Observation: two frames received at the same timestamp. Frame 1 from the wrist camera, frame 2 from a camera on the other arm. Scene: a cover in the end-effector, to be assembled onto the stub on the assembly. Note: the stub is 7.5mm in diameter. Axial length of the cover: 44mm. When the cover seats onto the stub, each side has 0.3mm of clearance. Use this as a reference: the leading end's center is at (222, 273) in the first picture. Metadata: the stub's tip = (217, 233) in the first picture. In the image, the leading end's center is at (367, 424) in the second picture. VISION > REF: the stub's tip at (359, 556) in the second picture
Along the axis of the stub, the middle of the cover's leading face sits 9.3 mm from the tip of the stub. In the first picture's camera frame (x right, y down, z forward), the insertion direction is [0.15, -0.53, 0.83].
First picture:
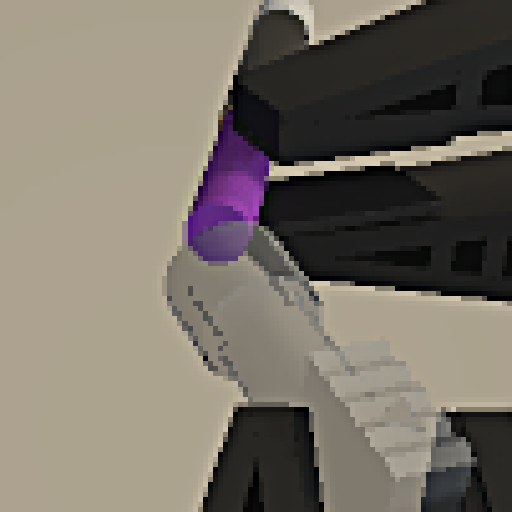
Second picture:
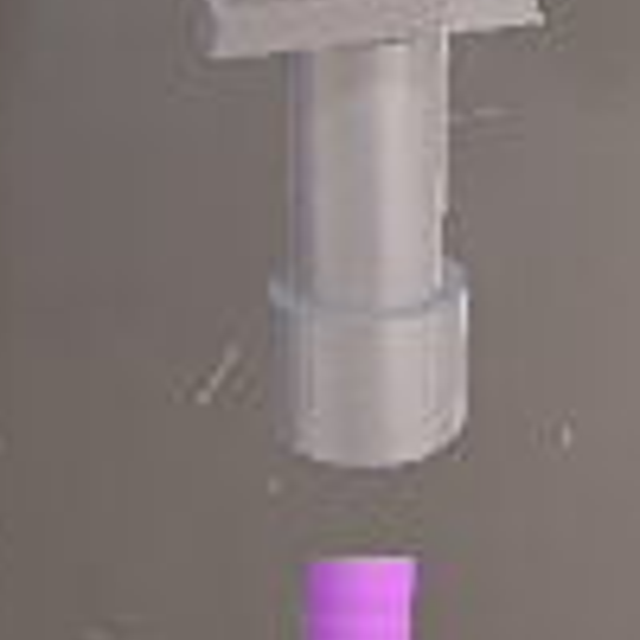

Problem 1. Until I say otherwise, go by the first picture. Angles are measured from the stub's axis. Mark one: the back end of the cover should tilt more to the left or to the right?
left
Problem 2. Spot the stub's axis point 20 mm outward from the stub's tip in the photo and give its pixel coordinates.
(190, 318)
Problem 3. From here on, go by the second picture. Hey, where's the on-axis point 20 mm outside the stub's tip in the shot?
(368, 271)
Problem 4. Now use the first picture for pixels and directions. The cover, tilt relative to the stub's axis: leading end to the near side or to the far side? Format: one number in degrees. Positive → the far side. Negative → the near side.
-1
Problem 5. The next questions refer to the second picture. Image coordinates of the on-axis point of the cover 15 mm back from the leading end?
(366, 216)
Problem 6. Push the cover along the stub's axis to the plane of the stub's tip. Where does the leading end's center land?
(362, 556)
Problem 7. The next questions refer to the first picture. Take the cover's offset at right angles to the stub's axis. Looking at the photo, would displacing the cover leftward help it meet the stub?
Yes
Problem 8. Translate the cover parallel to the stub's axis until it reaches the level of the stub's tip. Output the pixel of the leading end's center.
(233, 236)
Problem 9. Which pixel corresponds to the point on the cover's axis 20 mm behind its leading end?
(301, 386)
